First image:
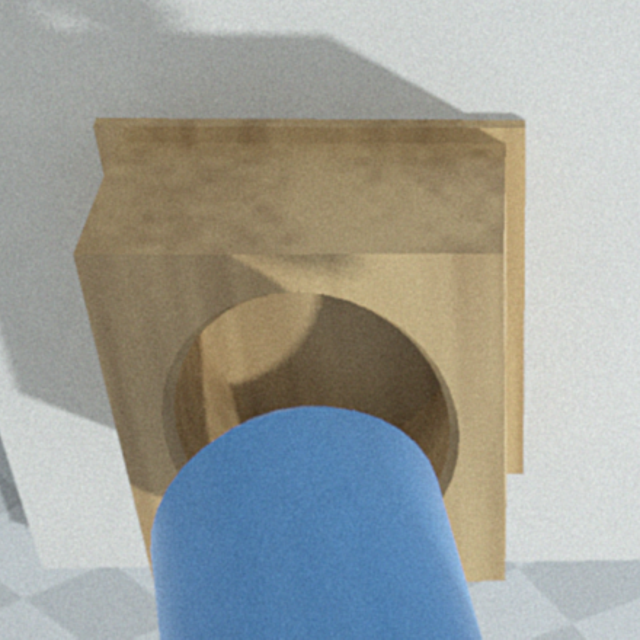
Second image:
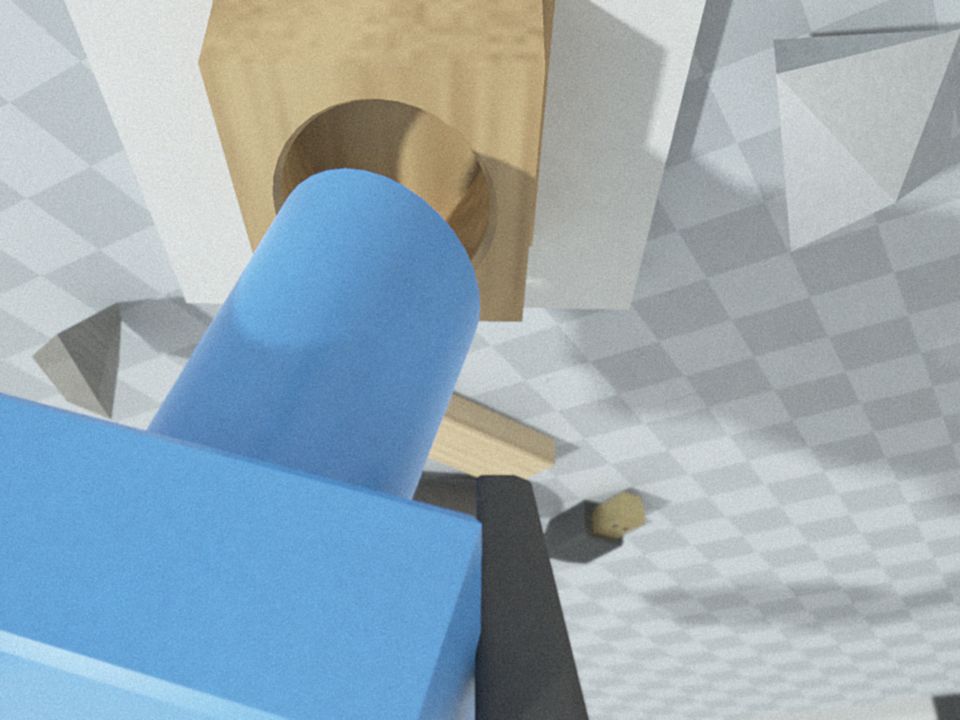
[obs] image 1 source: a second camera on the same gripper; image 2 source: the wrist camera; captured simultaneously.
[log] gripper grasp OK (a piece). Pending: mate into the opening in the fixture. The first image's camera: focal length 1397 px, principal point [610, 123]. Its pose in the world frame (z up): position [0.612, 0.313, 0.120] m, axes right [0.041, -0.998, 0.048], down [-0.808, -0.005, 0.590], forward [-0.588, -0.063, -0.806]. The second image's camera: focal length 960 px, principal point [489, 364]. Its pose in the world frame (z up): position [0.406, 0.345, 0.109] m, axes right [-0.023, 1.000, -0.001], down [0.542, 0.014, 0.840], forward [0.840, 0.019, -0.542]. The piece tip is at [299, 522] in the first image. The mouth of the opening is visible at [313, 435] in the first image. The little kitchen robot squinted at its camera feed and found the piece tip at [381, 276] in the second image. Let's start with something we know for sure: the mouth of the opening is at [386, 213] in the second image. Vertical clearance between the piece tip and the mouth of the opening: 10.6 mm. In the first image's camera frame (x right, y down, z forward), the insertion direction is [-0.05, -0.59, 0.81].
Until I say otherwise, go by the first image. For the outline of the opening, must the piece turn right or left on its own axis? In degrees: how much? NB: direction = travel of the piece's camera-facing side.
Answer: right, 1°
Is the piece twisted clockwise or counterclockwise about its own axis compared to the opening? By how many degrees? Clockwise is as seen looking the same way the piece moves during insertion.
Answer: counterclockwise, 1°
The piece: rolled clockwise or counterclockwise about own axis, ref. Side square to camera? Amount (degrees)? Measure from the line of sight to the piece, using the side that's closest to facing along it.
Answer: 0°
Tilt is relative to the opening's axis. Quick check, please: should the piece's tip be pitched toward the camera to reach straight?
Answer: No
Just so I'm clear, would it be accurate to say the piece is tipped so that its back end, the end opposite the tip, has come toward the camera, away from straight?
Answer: No
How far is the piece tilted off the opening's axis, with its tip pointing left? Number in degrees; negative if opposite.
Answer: 17
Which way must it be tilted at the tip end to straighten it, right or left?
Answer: right
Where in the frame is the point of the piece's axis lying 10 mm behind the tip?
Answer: [317, 615]
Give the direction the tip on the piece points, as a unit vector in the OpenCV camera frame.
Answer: [-0.32, -0.63, 0.71]
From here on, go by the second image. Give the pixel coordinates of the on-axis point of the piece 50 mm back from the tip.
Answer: [202, 645]
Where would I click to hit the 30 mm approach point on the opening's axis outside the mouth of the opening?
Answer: [371, 409]
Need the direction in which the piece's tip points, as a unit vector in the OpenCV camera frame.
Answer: [0.28, -0.76, 0.59]
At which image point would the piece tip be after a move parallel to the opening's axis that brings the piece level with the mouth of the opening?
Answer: [386, 213]
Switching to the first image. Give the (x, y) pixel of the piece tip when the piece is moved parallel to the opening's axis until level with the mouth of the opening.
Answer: [313, 436]
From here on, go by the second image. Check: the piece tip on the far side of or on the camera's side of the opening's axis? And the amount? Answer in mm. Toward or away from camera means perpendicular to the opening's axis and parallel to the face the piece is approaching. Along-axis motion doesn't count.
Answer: camera's side, 0.1 mm
